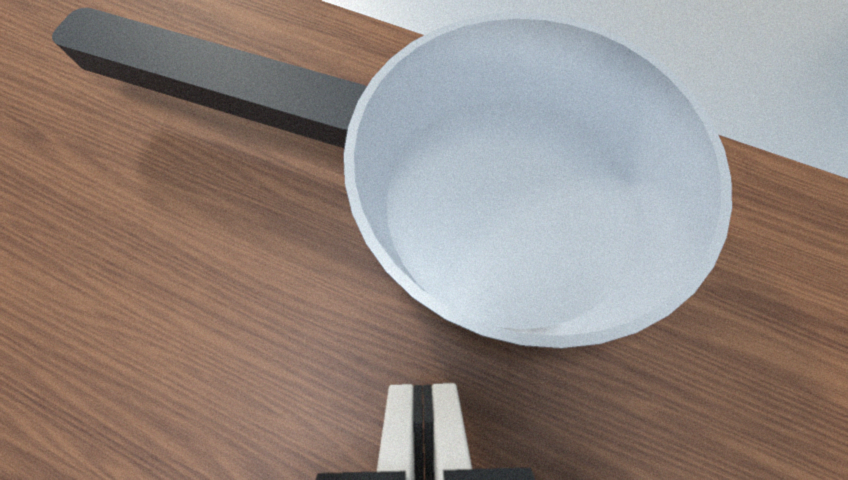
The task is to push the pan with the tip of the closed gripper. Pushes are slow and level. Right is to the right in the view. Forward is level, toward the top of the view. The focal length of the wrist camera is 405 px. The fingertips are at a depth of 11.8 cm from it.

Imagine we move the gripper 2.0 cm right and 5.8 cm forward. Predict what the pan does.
It slides along with almost no turn.

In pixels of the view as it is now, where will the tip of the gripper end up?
[481, 232]

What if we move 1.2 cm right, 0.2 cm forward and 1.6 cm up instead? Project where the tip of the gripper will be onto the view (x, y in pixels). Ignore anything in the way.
[471, 411]
